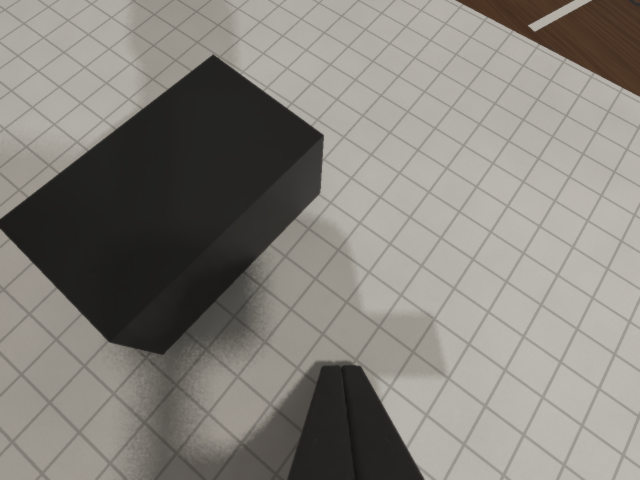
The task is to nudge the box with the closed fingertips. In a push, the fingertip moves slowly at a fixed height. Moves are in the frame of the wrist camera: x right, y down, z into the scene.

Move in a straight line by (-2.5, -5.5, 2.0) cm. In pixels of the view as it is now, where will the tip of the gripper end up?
(268, 202)

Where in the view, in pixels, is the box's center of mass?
(188, 205)

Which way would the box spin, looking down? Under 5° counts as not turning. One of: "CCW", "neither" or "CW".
CCW
